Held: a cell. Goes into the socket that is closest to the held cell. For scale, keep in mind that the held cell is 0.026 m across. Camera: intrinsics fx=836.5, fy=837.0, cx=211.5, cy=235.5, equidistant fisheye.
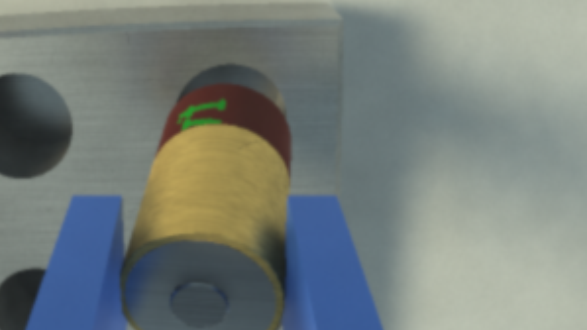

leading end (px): (227, 140)
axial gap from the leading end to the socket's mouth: 28 mm

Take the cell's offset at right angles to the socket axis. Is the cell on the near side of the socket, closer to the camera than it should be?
Yes

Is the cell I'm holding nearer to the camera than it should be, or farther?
It's nearer than it should be.

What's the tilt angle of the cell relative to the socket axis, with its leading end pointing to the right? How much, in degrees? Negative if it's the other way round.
+7

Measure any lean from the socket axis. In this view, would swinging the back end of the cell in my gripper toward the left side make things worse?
Yes

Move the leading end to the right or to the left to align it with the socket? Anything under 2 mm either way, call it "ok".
ok

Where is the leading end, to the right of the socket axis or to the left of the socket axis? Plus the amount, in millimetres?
left, 1 mm
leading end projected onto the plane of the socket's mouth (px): (225, 105)
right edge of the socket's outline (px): (286, 115)

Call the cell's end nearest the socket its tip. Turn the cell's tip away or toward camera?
away

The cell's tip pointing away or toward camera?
toward
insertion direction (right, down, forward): [0.00, -0.40, 0.92]
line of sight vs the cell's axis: 30°
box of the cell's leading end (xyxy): [164, 82, 291, 194]
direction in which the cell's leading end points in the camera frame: [0.10, -0.59, 0.80]
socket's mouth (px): (230, 119)
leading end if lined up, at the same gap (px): (233, 155)
